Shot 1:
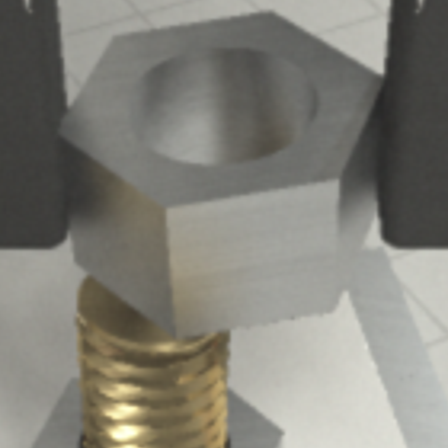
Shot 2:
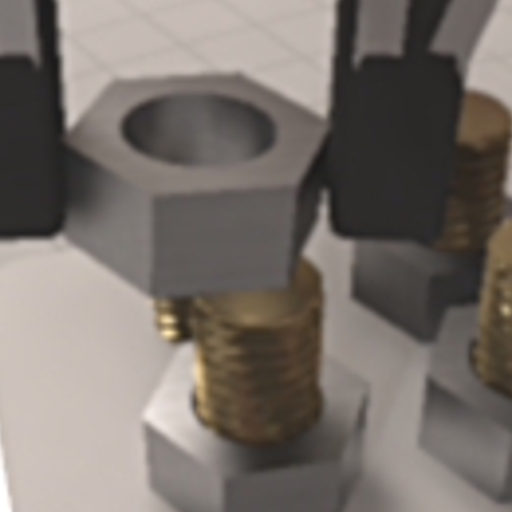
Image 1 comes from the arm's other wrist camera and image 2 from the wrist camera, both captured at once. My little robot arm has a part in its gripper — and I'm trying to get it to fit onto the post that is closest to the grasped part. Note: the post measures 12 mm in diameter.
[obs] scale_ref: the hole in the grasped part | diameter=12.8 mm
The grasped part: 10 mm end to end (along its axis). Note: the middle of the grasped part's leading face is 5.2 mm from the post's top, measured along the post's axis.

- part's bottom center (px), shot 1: (227, 240)
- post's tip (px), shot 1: (152, 296)
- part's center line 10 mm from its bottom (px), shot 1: (221, 107)
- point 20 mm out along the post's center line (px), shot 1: (149, 22)
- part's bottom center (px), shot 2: (194, 229)
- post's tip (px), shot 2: (258, 279)
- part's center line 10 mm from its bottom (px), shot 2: (198, 130)
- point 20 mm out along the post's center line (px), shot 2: (258, 82)
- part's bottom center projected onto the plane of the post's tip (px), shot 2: (196, 276)
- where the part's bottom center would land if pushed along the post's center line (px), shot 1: (224, 302)
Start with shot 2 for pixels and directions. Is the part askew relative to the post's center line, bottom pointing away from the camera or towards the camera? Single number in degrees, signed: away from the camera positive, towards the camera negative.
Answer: -1
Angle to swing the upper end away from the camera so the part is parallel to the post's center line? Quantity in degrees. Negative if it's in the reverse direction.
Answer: -1
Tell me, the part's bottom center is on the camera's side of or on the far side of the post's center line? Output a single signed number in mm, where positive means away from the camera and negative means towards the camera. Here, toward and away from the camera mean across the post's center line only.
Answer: +1
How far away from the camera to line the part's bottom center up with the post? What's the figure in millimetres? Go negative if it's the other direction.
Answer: -1
